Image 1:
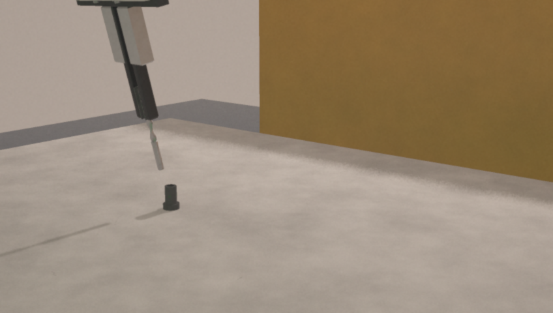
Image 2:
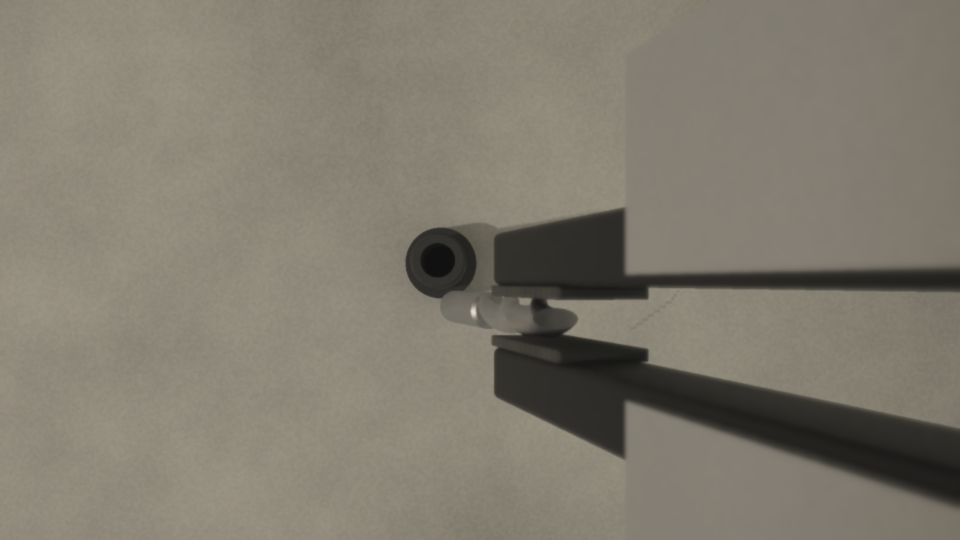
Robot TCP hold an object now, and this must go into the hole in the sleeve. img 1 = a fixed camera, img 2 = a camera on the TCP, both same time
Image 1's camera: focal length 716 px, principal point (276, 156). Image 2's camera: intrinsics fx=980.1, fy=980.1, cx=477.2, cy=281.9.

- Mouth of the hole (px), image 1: (170, 185)
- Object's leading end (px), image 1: (161, 169)
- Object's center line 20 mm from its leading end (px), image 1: (155, 148)
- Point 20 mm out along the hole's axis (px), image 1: (169, 163)
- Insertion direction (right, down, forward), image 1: [0.00, 0.97, 0.23]
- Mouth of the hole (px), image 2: (437, 260)
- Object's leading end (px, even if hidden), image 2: (454, 306)
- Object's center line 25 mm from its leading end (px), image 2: (487, 310)
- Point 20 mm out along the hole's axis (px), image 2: (432, 256)
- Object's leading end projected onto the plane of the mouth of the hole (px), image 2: (456, 305)
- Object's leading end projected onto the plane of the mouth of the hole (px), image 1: (161, 184)

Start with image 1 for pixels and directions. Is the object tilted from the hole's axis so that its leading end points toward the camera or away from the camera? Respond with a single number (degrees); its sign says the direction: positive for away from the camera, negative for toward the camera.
6.2

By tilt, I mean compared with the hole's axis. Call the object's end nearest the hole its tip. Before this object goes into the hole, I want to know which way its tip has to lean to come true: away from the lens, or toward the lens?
Toward the lens

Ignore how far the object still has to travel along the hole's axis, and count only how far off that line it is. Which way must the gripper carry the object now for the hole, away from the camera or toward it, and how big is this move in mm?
Toward the camera, 5.2 mm.

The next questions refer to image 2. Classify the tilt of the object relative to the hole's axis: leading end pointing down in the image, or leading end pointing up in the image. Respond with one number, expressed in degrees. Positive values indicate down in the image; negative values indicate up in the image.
-0.7

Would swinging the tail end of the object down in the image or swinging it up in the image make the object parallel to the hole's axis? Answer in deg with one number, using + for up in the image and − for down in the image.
0.7
